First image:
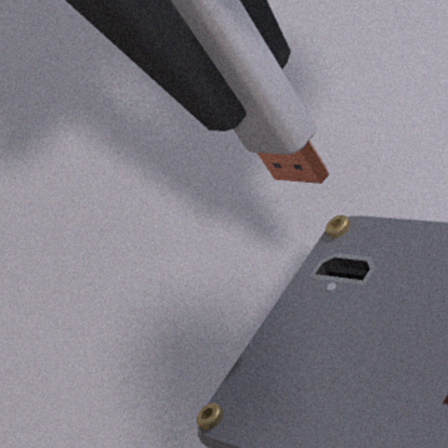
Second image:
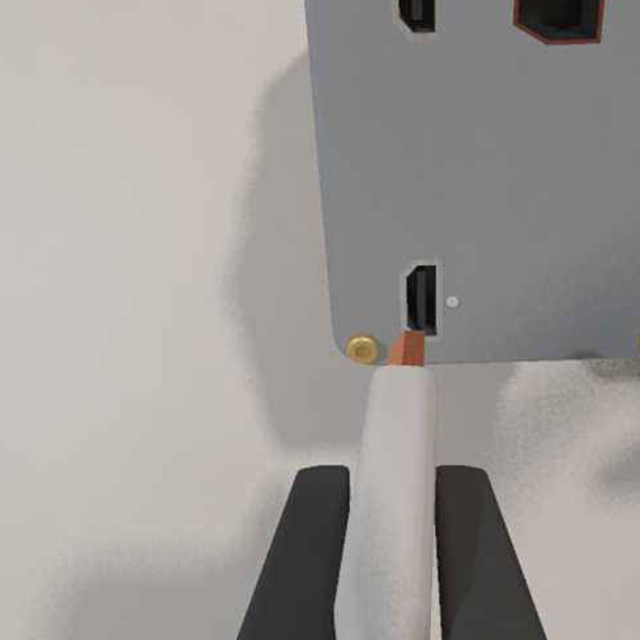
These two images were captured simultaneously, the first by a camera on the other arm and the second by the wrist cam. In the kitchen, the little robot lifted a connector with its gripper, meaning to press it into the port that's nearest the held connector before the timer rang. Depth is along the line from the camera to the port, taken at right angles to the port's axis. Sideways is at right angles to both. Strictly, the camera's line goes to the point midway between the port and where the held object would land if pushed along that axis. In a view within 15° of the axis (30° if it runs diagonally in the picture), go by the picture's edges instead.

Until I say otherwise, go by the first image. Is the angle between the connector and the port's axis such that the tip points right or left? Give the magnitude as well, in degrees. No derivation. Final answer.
4 degrees left

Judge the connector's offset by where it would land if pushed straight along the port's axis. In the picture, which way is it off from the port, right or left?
right

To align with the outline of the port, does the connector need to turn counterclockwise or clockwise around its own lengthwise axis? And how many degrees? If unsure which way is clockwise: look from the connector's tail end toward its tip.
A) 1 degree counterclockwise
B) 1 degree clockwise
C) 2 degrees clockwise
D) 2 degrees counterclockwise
D

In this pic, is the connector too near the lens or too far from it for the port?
Too near

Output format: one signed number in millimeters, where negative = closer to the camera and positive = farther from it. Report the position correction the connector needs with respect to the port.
3

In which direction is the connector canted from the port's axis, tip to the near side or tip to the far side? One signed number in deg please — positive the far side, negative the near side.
-2
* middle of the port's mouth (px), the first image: (344,268)
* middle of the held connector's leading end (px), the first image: (304,175)
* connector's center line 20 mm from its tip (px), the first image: (253,95)
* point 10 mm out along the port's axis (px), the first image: (320,237)
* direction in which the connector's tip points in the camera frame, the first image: [0.44, 0.67, 0.60]
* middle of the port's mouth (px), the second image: (421,301)
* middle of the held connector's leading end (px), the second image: (408,371)
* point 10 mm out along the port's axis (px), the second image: (423,334)
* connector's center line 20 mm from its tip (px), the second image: (398,479)
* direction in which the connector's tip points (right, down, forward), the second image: [0.08, -0.47, 0.88]
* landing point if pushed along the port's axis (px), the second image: (405,275)
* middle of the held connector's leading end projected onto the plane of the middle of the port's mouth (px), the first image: (368,260)

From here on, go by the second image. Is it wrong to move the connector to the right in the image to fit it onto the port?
No
